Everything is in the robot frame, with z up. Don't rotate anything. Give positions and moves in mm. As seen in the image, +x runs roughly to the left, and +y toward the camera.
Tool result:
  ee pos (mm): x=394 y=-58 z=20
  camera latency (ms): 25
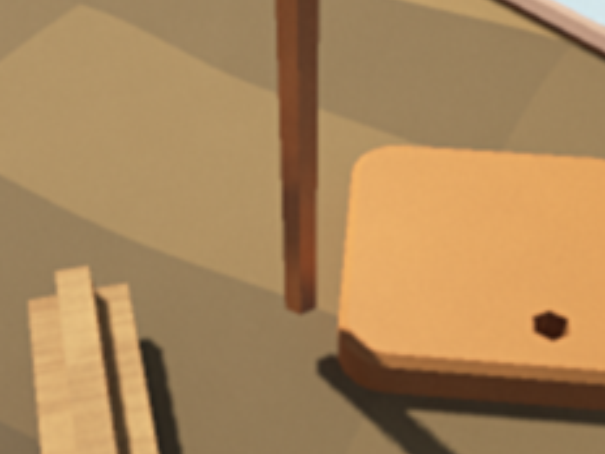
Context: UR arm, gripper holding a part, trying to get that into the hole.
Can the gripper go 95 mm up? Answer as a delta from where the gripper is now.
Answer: x=0 y=0 z=95
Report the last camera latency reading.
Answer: 25 ms
